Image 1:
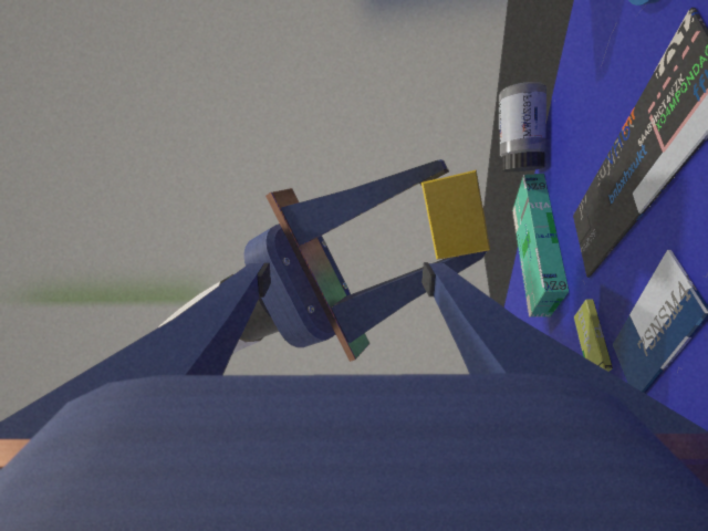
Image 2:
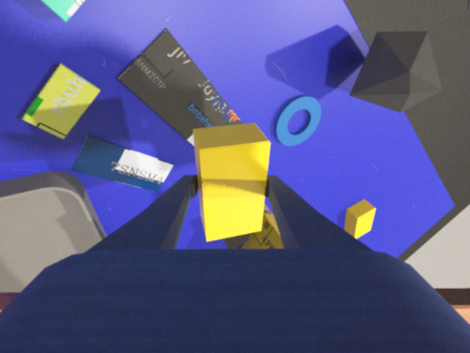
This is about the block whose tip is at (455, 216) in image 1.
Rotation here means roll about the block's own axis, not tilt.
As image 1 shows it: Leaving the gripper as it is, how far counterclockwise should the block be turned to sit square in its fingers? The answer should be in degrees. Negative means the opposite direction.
14
